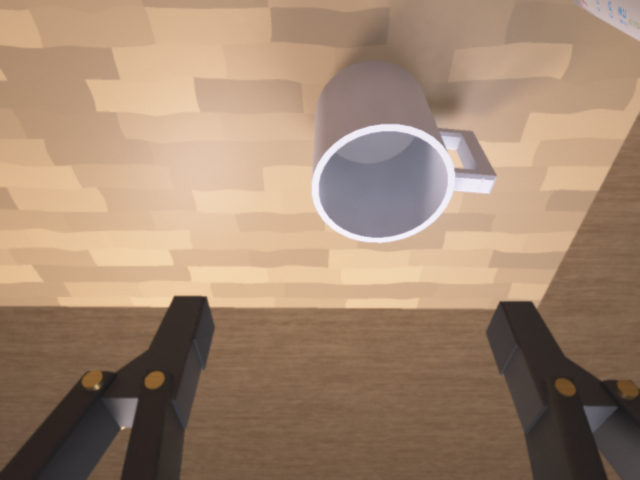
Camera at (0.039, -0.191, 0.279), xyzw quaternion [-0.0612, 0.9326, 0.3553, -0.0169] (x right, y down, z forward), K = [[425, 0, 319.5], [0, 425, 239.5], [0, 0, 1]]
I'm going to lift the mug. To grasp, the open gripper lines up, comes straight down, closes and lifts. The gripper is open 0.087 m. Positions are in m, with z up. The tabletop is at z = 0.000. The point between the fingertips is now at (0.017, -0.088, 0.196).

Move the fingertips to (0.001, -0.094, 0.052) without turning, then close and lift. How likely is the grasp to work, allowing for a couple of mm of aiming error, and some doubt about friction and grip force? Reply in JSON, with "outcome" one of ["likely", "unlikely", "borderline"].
{"outcome": "borderline"}

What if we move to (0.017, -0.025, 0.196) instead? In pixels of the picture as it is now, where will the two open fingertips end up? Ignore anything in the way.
(217, 408) and (431, 412)

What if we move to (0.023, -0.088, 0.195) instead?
(191, 308) and (472, 313)

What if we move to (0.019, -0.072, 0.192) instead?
(208, 332) and (464, 337)

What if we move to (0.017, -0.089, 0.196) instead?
(211, 310) and (493, 315)
